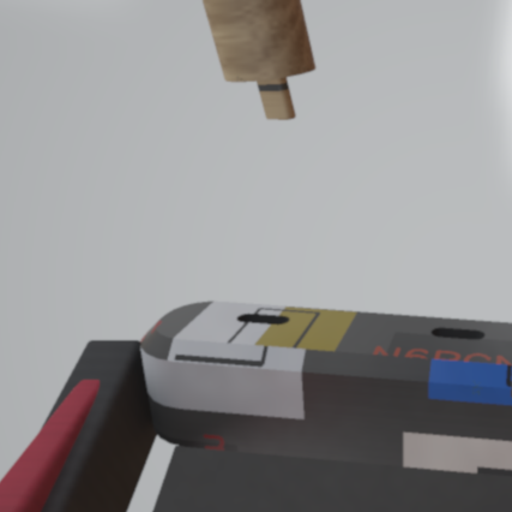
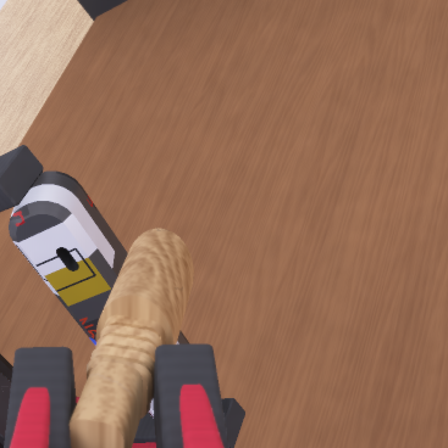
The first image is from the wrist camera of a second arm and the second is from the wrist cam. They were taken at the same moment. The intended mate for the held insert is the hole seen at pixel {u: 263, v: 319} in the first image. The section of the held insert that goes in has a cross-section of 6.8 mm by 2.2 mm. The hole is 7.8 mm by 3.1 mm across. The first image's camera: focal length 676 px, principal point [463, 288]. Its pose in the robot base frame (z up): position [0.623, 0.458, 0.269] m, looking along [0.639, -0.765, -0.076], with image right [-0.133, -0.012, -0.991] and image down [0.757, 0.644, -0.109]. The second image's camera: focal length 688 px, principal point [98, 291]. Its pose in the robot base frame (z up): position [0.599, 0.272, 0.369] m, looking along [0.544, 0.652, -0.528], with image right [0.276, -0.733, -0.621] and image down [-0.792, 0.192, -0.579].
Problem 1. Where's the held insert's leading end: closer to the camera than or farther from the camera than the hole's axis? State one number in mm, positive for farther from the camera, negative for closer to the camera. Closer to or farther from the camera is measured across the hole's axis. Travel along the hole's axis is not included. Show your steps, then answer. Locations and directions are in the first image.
The first image: leading end at [281, 118], hole at [263, 319]
The second image: leading end at [166, 252], hole at [67, 259]
Let g be the gap along the axis, d the offset away from the first image's camera, and s the offset to the right in the first image
s ≈ 5.0 mm
In the first image it looks 34.8 mm out along the axis: 0.91 g + 0.42 d - 0.01 s = 34.8
In the second image it looks -5.5 mm out along the axis: 0.62 g - 0.71 d + 0.35 s = -5.5
Solving: g = 23.9 mm, d = 31.1 mm
So: 31.1
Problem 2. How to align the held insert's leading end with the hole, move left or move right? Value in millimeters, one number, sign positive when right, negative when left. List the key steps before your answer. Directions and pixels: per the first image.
Leading end at [281, 118], hole at [263, 319]
Gap along the axis ≈ 24.0 mm
Pushed straight in, it lands at [289, 247]
Its miss has a component of 31.1 px right
Scale that way ≈ 6.17 px/mm
Offset = 31.1 / 6.17 = 5.0 mm
So: -5.0
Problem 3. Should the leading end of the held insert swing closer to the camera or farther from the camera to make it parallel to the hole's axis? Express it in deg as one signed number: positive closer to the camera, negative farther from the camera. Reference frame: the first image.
1
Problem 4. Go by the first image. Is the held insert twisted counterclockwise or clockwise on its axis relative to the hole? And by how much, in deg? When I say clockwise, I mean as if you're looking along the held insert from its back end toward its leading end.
29 degrees clockwise
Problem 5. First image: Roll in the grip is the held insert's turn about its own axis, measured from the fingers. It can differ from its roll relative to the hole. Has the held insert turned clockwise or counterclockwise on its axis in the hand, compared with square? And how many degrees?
1 degree clockwise
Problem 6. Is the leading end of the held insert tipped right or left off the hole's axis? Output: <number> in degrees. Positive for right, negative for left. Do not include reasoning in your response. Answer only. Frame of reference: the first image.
11
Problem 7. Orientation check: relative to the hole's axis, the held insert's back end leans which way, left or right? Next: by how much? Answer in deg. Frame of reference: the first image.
11 degrees left
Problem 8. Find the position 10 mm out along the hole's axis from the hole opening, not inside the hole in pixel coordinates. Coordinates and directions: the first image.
[257, 254]
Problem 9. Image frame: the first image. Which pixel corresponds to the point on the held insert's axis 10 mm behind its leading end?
[266, 59]
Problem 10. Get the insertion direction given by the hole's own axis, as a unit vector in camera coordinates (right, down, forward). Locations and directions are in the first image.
[-0.04, 0.92, 0.38]
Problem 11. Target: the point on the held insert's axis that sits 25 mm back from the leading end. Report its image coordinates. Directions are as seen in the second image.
[139, 328]
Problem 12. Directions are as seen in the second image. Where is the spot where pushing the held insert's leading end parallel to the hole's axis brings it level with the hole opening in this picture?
[169, 187]
